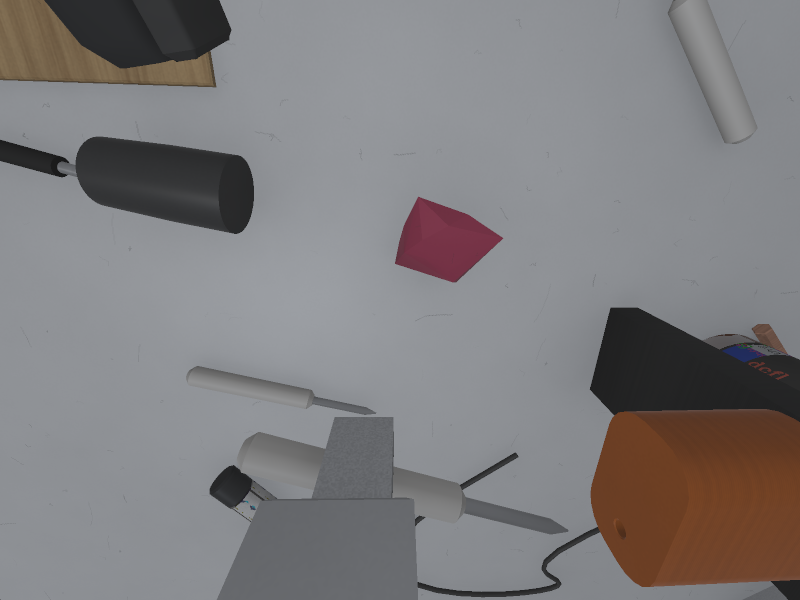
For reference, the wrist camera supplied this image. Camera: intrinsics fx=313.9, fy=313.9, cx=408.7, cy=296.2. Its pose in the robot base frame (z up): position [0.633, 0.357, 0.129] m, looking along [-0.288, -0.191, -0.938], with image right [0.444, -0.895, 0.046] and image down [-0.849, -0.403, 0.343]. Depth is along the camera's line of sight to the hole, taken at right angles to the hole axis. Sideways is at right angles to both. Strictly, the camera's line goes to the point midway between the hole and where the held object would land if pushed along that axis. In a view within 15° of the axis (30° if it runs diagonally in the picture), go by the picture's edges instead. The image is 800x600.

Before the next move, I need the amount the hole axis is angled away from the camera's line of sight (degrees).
59.5°
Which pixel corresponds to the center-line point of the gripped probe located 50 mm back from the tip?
[390, 486]
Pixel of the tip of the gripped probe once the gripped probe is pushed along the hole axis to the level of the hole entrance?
[619, 528]
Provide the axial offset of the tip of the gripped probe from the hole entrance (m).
0.0145 m
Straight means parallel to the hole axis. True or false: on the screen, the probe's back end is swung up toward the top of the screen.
True
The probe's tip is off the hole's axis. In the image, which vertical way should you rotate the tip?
Up
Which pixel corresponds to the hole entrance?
[619, 528]
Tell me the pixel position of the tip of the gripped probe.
[567, 530]
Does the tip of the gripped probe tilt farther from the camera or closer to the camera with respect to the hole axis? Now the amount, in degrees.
farther, 14.9°
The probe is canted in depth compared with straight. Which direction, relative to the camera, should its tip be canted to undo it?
Toward the camera
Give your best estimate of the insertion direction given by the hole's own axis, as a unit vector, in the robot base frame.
[0.43, -0.90, 0.00]
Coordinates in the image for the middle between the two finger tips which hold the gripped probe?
[367, 471]
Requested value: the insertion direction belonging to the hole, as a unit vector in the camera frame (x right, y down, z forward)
[1.00, 0.00, 0.05]
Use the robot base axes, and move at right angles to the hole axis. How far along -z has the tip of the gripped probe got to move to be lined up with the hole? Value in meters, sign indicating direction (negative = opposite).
0.0001
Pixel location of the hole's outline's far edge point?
[615, 528]
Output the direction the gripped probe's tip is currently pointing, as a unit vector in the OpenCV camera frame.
[0.94, 0.31, 0.12]
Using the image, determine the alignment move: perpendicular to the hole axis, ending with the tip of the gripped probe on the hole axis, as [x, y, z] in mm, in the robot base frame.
[-0.1, -0.1, -0.1]
